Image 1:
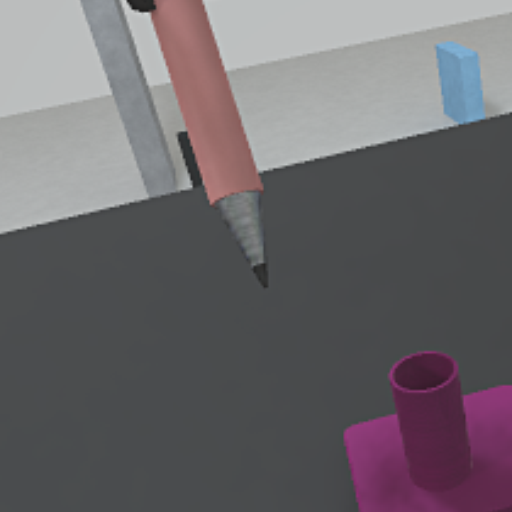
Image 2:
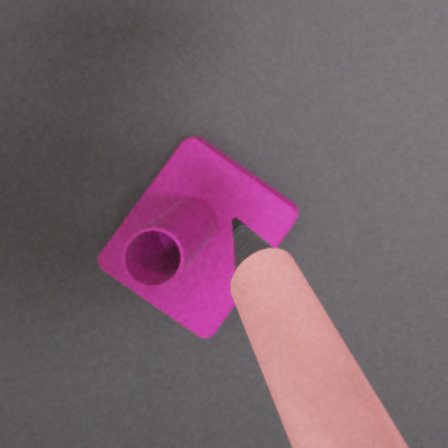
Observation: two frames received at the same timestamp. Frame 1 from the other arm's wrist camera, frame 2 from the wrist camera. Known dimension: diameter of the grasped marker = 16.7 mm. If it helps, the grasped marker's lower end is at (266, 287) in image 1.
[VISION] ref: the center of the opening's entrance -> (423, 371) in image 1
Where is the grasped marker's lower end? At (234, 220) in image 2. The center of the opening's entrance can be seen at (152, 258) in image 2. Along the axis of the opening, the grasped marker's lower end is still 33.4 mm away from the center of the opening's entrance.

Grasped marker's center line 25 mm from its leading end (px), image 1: (241, 210)
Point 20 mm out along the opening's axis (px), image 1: (414, 318)
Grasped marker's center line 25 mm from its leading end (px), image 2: (259, 269)
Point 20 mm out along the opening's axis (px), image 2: (126, 282)
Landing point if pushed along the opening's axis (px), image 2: (259, 191)
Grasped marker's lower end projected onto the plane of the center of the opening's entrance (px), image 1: (291, 374)

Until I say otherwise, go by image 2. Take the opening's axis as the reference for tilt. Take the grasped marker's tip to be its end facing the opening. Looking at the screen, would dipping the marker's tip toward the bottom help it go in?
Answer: Yes

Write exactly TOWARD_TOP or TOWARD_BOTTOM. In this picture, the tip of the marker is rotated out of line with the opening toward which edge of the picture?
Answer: TOWARD_TOP

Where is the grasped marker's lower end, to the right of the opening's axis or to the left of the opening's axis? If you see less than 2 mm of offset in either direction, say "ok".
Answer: Right

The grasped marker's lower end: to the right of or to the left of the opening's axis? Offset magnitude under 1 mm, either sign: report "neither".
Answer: Right

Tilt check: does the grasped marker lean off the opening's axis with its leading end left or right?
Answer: Left

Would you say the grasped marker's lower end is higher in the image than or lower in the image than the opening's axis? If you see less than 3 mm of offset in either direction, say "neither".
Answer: Higher

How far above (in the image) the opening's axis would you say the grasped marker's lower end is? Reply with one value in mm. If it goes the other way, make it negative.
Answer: +23.6

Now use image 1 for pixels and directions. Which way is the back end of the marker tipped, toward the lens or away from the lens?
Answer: Away from the lens
